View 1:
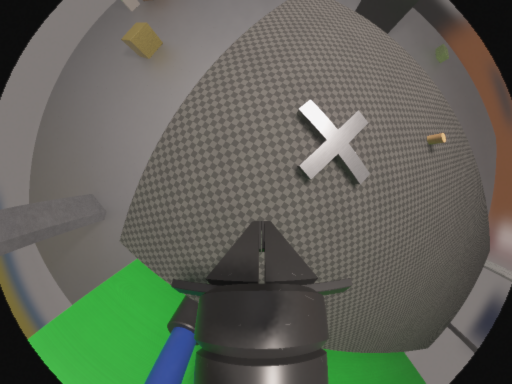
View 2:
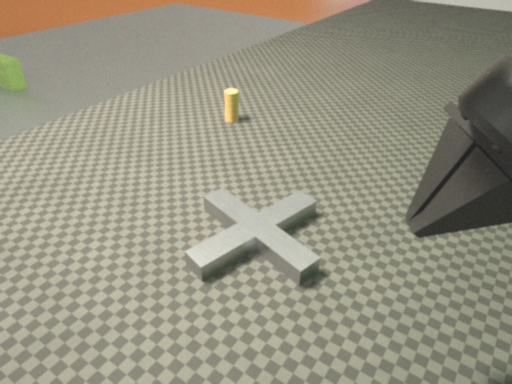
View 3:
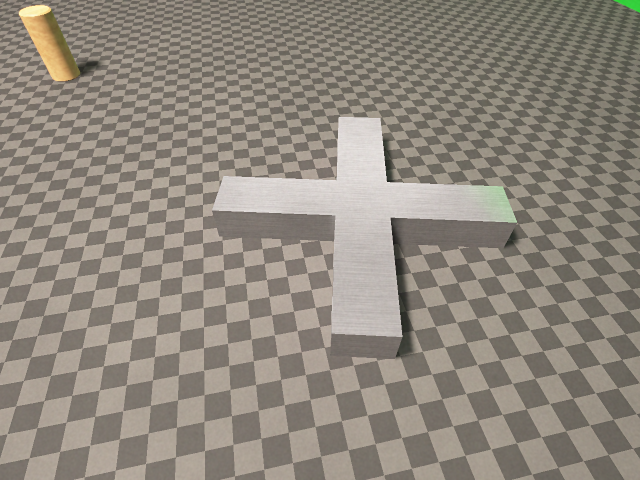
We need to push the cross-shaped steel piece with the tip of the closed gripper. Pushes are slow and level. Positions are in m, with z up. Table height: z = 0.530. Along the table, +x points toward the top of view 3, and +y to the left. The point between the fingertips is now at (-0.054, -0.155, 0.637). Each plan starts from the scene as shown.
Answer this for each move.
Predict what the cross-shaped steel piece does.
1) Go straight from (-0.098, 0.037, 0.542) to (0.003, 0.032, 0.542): It slides, and turns clockwise by about 40° (seen from above).
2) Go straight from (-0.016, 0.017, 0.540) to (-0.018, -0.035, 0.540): It slides, and turns clockwise by about 30° (seen from above).
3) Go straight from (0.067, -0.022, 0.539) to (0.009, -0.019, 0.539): It slides along with almost no turn.
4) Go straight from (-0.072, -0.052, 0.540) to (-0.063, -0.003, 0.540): It slides, and turns clockwise by about 20° (seen from above).
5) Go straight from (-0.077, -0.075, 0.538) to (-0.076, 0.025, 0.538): It slides, and turns clockwise by about 40° (seen from above).
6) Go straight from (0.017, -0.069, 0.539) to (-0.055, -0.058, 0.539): It slides, and turns clockwise by about 20° (seen from above).
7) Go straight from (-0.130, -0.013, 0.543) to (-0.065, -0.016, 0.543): It slides along with almost no turn.
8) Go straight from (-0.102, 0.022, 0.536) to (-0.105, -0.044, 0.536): It slides, and turns counterclockwise by about 40° (seen from above).
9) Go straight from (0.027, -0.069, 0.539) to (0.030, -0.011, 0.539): It slides, and turns counterclockwise by about 15° (seen from above).
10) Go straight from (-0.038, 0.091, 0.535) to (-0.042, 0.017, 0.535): It slides along with almost no turn.
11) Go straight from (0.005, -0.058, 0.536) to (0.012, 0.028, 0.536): It slides, and turns counterclockwise by about 40° (seen from above).
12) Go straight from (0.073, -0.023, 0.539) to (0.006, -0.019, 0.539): It slides along with almost no turn.
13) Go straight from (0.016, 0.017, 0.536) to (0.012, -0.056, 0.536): It slides, and turns clockwise by about 45° (seen from above).
